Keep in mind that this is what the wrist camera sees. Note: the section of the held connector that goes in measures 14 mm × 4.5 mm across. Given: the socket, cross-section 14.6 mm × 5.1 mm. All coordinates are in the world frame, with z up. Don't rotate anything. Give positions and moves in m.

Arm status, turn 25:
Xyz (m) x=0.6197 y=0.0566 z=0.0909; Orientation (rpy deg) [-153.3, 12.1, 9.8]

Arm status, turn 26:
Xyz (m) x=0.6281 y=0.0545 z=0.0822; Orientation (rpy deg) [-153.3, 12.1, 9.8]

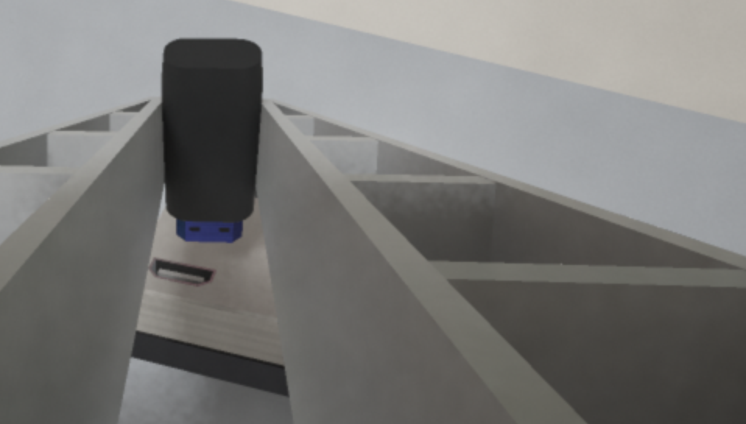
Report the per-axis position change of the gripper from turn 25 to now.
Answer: x=0.0084 y=-0.0021 z=-0.0087

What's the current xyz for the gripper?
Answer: x=0.6281 y=0.0545 z=0.0822

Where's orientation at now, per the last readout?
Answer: [-153.3, 12.1, 9.8]

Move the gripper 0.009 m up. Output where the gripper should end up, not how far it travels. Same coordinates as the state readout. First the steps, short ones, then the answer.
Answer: Now at x=0.6281 y=0.0545 z=0.0822
Move by x=0.0000 y=0.0000 z=0.0090
x: 0.6281 + 0.0000 = 0.6281
y: 0.0545 + 0.0000 = 0.0545
z: 0.0822 + 0.0090 = 0.0912
So: x=0.6281 y=0.0545 z=0.0912
